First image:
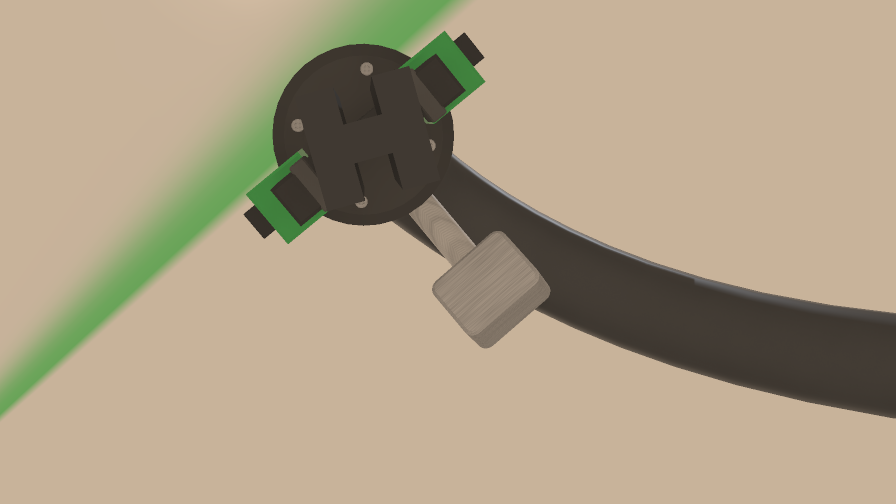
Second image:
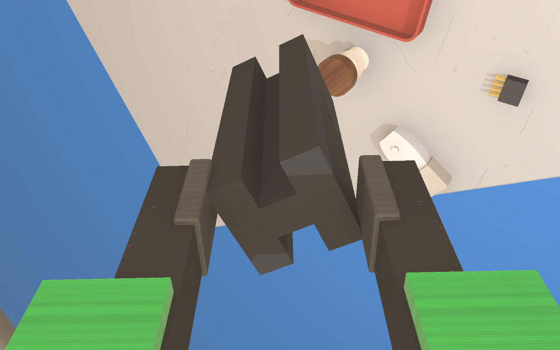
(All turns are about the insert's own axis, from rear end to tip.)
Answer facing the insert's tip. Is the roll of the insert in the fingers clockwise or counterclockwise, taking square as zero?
Clockwise
